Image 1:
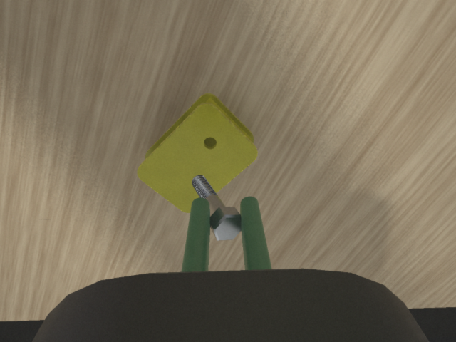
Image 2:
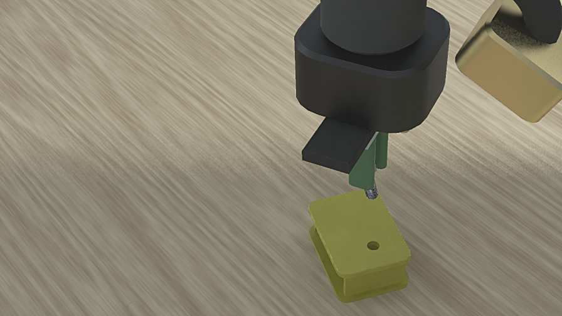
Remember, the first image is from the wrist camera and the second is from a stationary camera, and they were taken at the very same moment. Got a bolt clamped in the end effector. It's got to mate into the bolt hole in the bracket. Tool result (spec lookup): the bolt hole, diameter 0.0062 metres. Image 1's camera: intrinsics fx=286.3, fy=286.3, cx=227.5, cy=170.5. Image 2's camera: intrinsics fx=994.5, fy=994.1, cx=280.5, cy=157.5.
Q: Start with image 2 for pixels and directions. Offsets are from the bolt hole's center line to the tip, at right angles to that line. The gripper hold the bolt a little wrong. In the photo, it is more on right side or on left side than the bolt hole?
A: Left side
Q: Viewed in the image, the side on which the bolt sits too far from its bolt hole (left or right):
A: Left
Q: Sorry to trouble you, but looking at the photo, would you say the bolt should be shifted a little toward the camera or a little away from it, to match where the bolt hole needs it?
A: toward
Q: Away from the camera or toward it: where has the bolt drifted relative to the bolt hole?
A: Away from it
